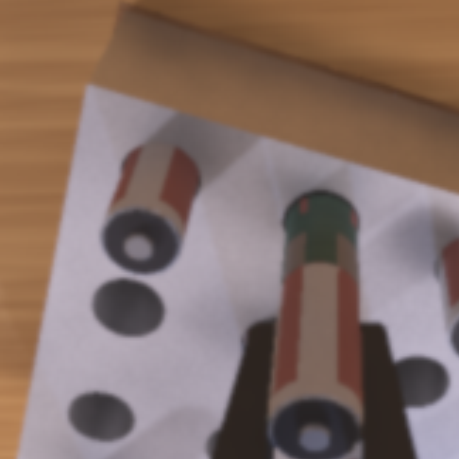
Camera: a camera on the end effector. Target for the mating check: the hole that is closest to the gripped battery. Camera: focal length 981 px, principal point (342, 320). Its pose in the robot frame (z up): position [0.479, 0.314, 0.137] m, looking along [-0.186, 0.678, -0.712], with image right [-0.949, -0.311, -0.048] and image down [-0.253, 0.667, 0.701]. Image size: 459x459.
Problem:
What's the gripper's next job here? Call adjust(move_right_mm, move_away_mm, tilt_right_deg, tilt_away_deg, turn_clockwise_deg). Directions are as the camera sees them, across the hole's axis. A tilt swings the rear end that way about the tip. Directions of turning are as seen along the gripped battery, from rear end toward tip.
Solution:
adjust(-0.1, -0.1, 0, 0, 0)

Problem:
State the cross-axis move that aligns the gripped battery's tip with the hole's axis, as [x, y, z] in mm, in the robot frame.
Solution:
[0.1, 0.0, 0.0]

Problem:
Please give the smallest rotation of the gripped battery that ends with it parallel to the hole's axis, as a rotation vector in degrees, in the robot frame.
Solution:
[0, 0, 0]

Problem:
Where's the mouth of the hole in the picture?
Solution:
(321, 224)

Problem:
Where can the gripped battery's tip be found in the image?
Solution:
(322, 225)

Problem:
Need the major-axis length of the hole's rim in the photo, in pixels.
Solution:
78 px

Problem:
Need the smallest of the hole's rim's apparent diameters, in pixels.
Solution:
67 px

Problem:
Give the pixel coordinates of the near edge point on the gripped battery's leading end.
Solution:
(323, 194)

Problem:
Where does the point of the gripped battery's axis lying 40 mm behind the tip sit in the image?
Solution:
(315, 408)

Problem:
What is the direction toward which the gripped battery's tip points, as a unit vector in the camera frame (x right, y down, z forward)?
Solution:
[0.00, -0.59, 0.81]

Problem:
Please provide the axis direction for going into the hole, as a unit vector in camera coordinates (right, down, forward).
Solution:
[0.00, -0.59, 0.81]

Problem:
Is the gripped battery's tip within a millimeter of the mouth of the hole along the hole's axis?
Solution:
yes

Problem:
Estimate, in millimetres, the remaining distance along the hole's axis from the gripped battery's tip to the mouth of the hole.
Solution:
0.2 mm

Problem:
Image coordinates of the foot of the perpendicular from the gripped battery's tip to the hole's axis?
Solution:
(321, 224)

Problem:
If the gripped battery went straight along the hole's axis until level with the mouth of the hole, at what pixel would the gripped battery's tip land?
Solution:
(322, 224)

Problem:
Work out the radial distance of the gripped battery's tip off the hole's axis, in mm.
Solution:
0.2 mm
